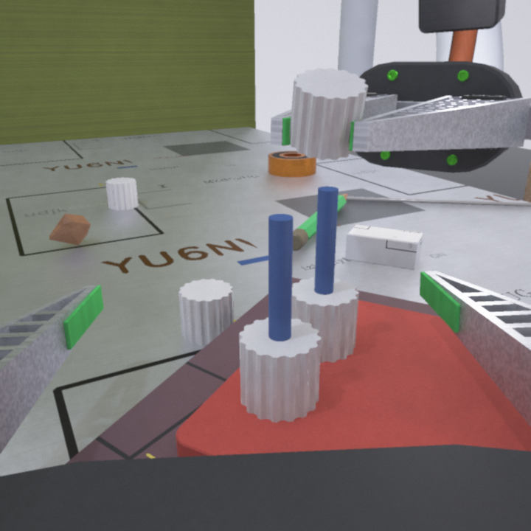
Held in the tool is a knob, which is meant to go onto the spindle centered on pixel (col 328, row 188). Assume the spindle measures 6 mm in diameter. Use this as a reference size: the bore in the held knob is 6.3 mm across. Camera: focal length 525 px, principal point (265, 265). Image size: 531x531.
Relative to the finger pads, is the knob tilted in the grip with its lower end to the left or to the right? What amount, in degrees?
13 degrees left
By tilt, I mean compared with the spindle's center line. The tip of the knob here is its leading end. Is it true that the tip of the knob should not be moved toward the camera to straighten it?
No
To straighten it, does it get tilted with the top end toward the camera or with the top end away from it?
Top away
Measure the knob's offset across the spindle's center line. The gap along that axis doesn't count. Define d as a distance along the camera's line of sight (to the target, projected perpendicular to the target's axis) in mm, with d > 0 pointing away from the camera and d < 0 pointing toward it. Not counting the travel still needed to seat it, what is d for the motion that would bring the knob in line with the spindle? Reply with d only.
-19.7
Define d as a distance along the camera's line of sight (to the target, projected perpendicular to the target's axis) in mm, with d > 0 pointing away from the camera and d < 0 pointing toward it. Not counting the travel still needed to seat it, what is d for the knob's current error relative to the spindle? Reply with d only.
19.7
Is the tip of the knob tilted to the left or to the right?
The tip is tilted to the left.
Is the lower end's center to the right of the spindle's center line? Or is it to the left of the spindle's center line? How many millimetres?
2.1 mm left
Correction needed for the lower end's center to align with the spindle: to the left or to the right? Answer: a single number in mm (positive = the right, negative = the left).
2.1
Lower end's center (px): (323, 142)
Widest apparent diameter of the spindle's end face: 21 px
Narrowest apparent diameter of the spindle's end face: 5 px
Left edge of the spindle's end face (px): (317, 188)
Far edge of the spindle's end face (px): (328, 186)
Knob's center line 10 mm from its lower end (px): (326, 113)
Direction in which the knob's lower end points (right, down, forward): [-0.04, 0.74, 0.68]
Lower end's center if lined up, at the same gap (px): (329, 153)
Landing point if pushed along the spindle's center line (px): (322, 174)
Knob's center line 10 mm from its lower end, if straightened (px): (324, 109)
